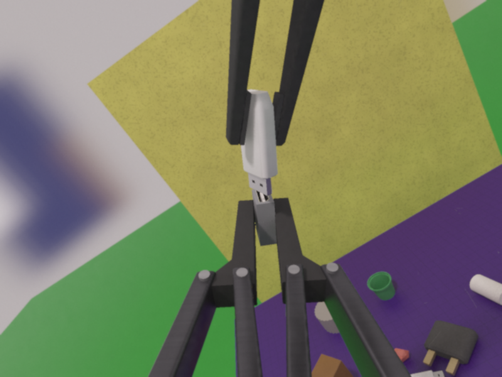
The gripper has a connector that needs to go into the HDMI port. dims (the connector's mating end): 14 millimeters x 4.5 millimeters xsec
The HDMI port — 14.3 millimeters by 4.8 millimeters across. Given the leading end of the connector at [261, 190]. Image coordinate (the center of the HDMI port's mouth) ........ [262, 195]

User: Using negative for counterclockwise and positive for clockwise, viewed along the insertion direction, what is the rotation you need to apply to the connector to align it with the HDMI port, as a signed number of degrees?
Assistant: +29°
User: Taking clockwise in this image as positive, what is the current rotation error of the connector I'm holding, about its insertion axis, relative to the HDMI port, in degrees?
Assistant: -29°
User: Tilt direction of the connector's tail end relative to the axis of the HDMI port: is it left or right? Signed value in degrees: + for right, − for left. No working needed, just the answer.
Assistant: 0
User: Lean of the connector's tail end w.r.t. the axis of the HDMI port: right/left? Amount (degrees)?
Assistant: 0 deg
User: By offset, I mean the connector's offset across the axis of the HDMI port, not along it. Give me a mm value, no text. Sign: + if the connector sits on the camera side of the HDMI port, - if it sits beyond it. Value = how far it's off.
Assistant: 9.5
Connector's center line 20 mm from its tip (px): [258, 149]
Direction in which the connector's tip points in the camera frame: [0.09, 0.90, 0.43]
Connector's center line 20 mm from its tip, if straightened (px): [258, 149]
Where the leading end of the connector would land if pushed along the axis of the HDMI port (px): [263, 203]
